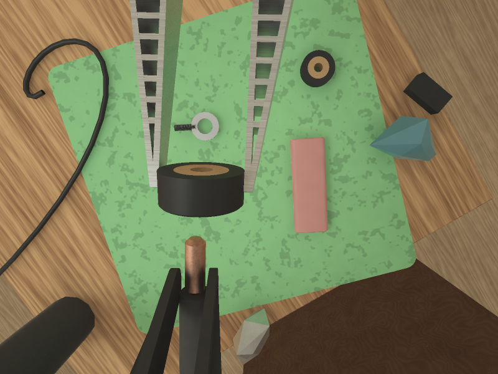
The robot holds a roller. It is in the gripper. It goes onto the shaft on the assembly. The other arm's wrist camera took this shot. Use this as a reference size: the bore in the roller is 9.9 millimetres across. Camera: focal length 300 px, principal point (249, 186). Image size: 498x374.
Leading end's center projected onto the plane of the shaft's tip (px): (201, 237)
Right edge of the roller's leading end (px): (243, 202)
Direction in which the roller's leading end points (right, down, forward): [-0.03, 0.97, 0.25]
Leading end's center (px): (201, 203)

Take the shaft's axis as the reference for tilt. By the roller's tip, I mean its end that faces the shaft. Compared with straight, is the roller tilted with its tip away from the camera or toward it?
It's tilted with its tip away from the camera.

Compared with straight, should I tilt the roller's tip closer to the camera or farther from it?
Closer to the camera.

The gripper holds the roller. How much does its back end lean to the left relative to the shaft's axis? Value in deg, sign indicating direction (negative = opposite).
+1

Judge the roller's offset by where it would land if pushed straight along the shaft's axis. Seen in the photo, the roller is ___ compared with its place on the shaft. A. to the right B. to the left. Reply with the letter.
A

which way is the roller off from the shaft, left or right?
right
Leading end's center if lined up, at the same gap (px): (195, 203)
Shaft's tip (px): (195, 238)
